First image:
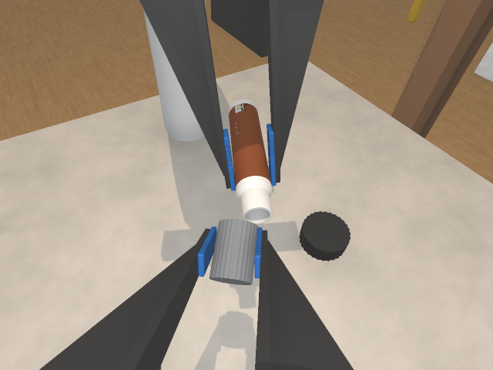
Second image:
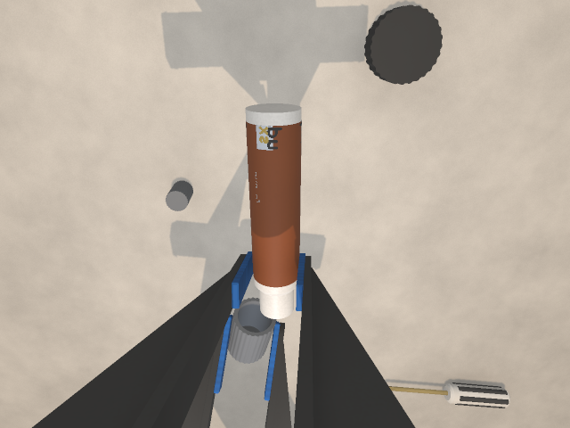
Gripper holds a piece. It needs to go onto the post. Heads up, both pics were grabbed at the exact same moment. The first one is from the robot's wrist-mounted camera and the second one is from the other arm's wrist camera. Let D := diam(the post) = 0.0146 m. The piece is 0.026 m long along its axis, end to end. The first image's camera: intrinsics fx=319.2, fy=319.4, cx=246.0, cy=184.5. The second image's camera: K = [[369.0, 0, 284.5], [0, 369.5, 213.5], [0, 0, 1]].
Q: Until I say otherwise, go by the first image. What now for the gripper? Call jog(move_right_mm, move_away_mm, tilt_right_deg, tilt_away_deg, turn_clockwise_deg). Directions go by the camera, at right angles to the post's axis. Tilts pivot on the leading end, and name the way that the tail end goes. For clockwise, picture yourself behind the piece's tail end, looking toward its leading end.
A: jog(9.5, 0.7, 14, -17, 0)

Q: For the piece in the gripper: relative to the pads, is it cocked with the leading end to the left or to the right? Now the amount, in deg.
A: 5° right

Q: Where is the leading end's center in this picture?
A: (238, 225)

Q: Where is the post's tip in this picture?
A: (257, 216)

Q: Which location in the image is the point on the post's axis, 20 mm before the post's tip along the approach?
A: (262, 253)

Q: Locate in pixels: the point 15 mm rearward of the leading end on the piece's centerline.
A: (234, 256)

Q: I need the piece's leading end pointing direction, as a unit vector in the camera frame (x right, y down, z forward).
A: [0.13, -0.91, 0.40]

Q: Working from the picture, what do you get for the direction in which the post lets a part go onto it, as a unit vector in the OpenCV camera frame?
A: [-0.09, -0.75, 0.66]

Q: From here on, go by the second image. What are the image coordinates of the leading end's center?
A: (255, 316)

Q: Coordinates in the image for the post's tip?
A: (277, 308)

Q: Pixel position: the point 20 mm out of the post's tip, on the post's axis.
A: (277, 343)

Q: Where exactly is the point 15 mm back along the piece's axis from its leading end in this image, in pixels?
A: (250, 333)

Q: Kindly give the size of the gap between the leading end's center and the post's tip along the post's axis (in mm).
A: 4.4

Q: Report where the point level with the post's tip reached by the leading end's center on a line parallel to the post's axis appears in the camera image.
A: (254, 308)

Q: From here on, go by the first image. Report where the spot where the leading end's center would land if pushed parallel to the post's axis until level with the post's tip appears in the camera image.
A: (237, 217)
